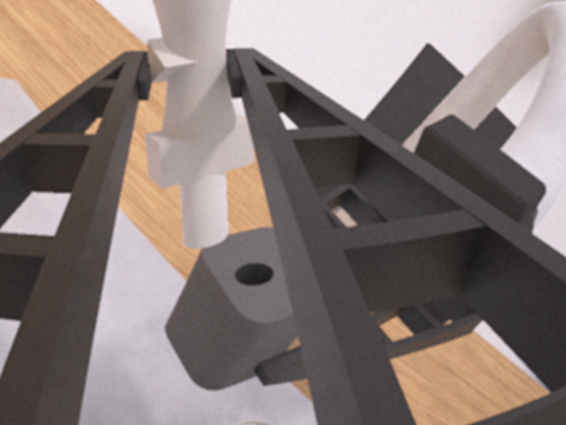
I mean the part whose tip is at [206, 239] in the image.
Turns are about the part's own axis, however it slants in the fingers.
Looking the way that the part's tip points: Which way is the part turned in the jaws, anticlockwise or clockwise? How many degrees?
anticlockwise, 29 deg
